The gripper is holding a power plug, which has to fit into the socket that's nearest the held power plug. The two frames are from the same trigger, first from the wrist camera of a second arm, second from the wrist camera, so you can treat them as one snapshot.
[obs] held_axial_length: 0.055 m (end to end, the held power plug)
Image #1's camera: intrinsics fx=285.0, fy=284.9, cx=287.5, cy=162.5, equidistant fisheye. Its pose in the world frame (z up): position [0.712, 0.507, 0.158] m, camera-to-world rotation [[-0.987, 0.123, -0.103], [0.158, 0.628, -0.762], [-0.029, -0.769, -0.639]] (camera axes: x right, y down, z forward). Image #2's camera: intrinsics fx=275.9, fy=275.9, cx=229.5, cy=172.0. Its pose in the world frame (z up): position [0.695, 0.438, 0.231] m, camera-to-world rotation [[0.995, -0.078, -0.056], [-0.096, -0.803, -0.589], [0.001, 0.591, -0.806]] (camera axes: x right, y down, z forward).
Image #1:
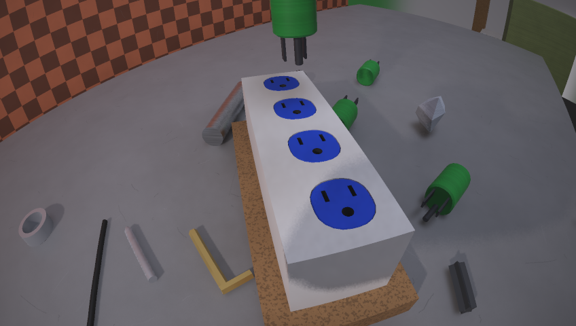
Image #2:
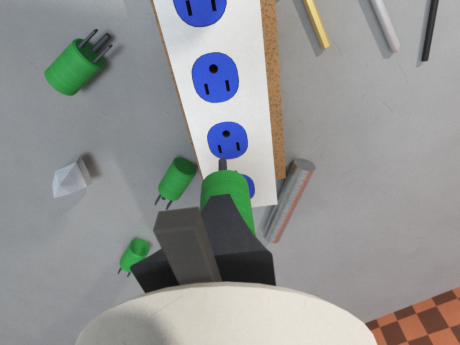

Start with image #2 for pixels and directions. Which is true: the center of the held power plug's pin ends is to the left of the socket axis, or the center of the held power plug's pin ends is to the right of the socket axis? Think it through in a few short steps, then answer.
Tip at (224, 169), socket at (227, 141)
Gap along the axis ≈ 32.0 mm
Pushed straight in, it lands at (225, 141)
Its miss has a component of 2.6 px to the left
Scale that way ≈ 1.47 px/mm
Offset = 2.6 / 1.47 = 1.8 mm
Answer: left

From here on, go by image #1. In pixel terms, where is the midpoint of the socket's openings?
(294, 107)

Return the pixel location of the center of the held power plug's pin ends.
(296, 61)

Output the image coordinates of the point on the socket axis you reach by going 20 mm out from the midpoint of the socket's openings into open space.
(294, 79)

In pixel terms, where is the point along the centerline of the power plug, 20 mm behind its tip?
(294, 29)

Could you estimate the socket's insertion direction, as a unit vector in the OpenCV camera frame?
[0.03, 0.77, 0.64]

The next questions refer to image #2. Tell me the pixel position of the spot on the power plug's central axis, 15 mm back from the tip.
(225, 185)

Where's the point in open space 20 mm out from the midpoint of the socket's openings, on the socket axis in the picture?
(227, 157)

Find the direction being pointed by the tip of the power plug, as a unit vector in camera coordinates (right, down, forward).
[-0.04, -0.59, 0.80]

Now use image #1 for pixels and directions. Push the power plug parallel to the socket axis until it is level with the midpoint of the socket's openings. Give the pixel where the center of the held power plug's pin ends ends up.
(297, 107)

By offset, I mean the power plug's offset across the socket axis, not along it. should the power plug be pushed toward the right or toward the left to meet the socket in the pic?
toward the left

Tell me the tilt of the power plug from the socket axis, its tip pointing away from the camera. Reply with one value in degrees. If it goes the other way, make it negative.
0
